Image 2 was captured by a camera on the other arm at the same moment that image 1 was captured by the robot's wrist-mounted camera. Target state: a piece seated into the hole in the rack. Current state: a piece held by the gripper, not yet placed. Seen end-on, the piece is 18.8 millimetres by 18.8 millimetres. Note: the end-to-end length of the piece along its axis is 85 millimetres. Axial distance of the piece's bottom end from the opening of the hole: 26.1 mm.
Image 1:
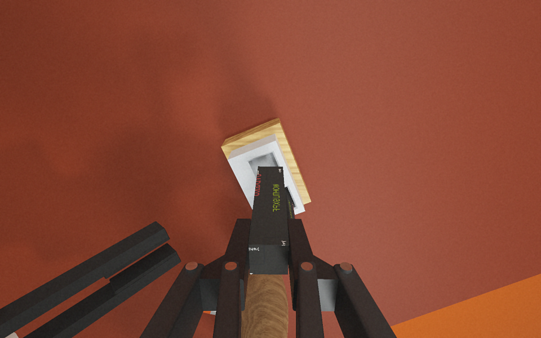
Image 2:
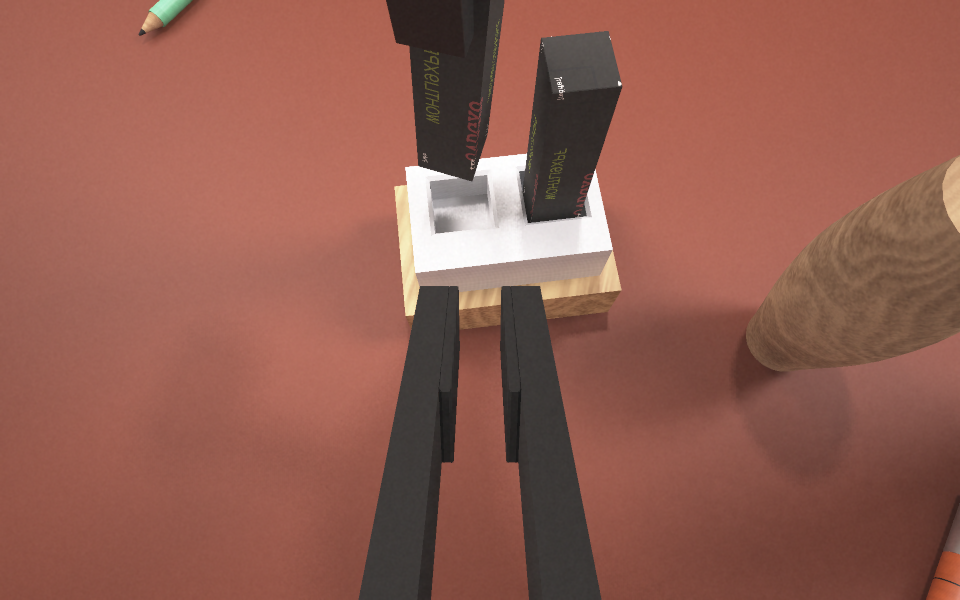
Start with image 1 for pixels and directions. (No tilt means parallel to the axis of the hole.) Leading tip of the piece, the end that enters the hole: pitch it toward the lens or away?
Away

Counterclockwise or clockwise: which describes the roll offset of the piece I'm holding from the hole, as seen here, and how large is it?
Clockwise, 23°.

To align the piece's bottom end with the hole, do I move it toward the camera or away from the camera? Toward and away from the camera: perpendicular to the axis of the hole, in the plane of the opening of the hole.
Away

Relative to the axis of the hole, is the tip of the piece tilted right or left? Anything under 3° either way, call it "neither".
neither

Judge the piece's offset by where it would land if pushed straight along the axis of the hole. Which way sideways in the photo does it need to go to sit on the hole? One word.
left

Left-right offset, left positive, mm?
-4.3 mm

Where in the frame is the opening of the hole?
(265, 168)

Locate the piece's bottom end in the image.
(270, 177)

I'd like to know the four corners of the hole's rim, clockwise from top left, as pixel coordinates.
(248, 162), (272, 152), (282, 175), (258, 184)

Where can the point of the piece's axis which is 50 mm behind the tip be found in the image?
(269, 216)

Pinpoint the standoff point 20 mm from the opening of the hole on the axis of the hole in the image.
(264, 178)

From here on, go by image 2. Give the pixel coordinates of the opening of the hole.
(461, 201)

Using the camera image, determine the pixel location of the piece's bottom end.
(453, 150)

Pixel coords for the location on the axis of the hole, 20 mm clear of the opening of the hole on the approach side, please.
(459, 173)

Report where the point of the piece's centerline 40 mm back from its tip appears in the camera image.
(455, 71)

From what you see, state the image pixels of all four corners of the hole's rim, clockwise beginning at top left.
(429, 179), (487, 172), (495, 225), (434, 232)

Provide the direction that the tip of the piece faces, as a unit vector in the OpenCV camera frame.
[-0.06, 0.30, 0.95]

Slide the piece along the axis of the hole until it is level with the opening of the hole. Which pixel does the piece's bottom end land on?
(456, 190)

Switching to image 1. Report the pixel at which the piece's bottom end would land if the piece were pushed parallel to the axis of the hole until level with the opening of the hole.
(270, 165)
